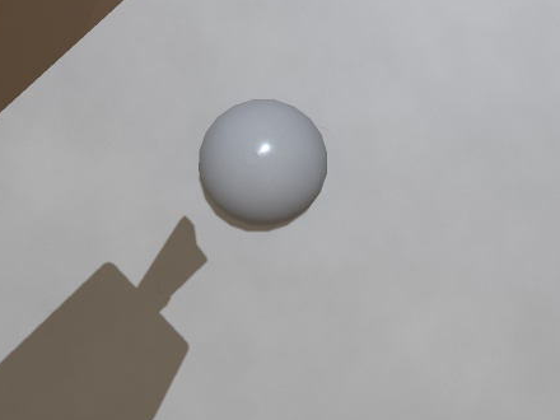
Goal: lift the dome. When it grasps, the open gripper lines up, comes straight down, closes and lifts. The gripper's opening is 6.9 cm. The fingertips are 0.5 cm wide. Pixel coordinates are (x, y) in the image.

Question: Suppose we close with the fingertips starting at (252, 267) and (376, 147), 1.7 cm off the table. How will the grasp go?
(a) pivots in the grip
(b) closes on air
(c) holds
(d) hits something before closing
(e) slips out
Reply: b
